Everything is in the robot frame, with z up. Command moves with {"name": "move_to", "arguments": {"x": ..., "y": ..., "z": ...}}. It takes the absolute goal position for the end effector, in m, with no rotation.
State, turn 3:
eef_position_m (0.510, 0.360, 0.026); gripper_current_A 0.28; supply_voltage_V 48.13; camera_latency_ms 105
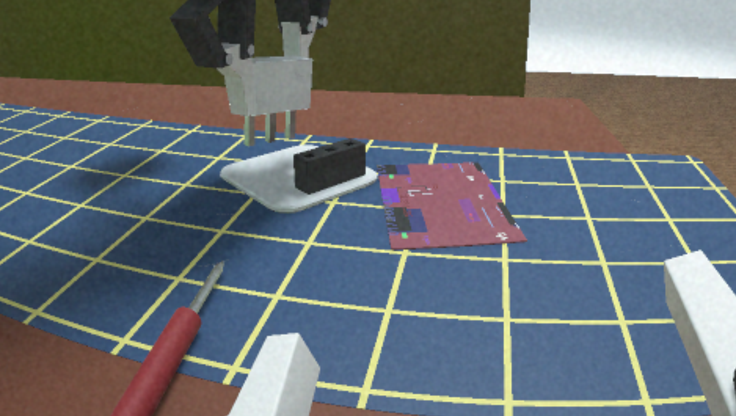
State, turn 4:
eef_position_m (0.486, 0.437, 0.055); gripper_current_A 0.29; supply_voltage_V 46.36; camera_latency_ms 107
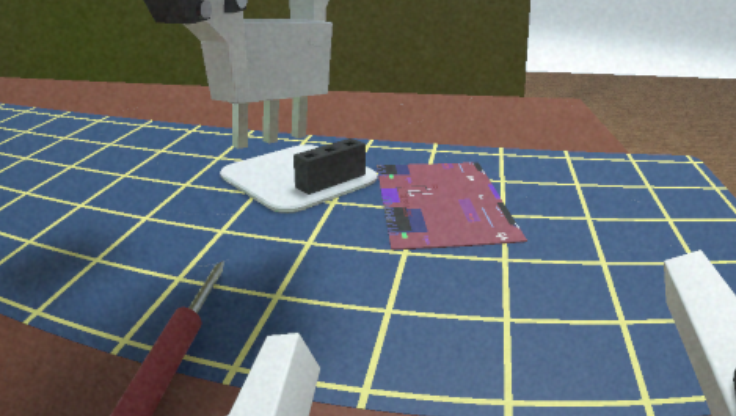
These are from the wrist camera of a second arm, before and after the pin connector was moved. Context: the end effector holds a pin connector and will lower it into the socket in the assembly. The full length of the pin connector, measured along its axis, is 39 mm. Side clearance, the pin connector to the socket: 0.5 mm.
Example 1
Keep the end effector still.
{"name": "move_to", "arguments": {"x": 0.486, "y": 0.437, "z": 0.055}}
